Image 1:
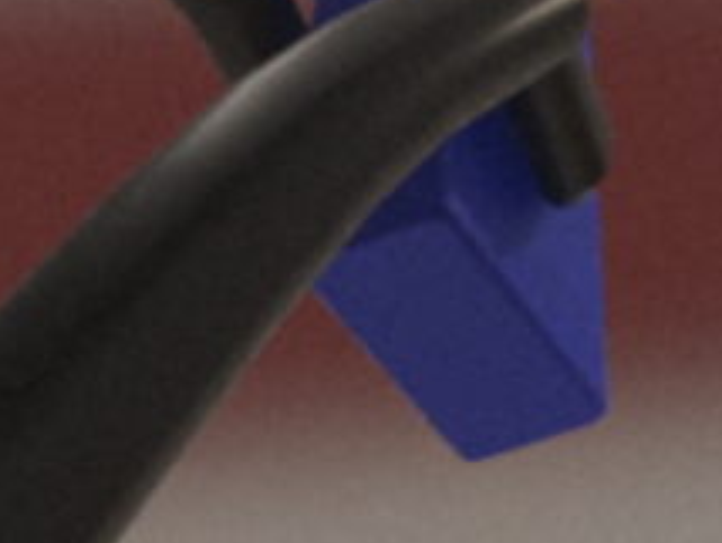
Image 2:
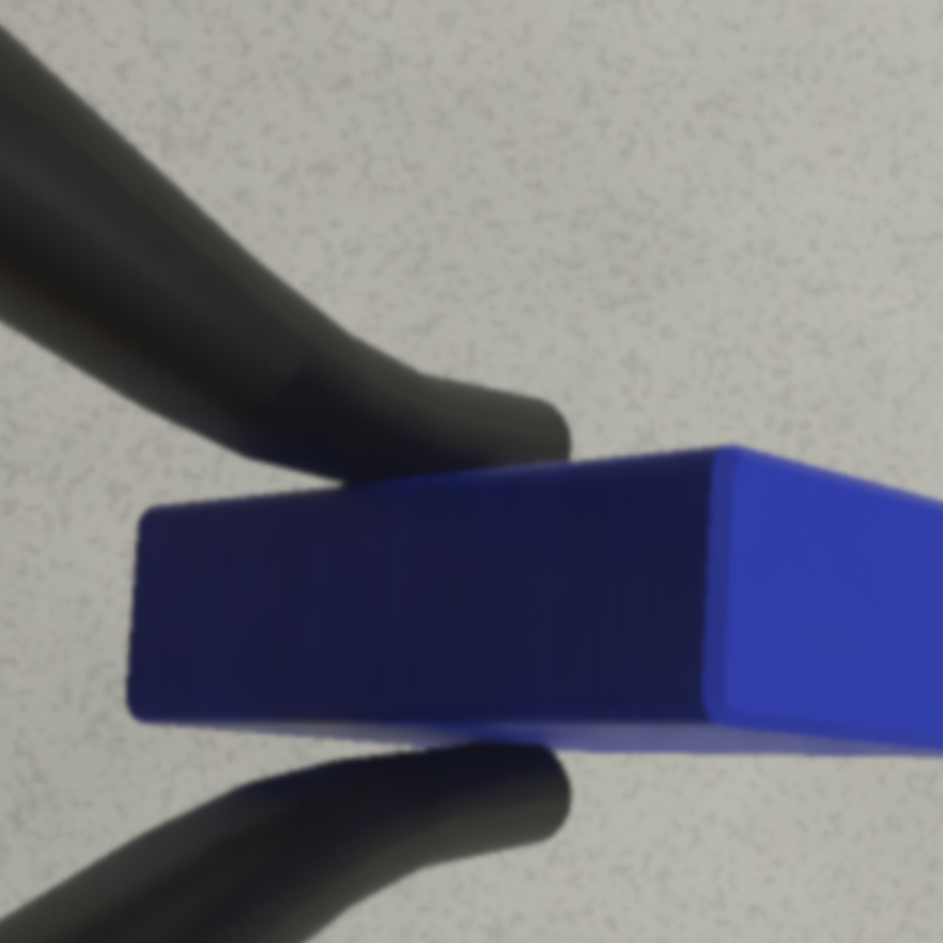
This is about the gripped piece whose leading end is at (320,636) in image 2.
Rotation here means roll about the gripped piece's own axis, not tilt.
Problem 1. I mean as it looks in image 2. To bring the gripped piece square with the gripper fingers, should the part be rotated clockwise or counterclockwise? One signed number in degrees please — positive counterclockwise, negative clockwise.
6
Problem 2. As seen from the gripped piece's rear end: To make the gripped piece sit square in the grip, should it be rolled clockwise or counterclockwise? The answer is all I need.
Counterclockwise
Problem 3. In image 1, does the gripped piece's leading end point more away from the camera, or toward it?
Toward
